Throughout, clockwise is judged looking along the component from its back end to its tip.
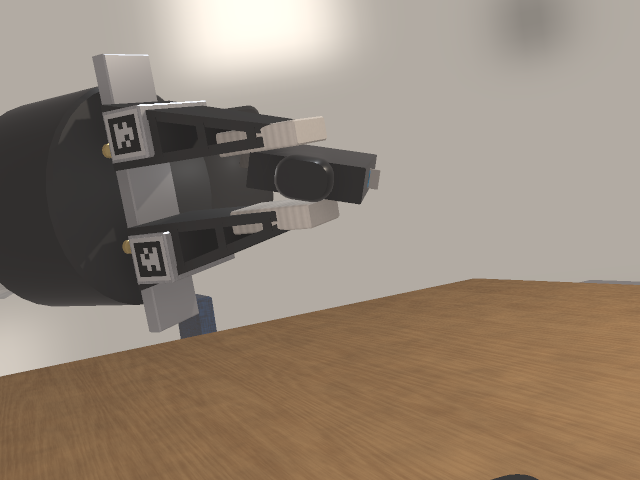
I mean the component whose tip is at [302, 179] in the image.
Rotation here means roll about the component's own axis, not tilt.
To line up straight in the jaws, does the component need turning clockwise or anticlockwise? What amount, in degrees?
Clockwise, 16.9°

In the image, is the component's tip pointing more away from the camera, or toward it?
Toward

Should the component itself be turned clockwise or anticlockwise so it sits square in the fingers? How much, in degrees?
Clockwise, 16.9°
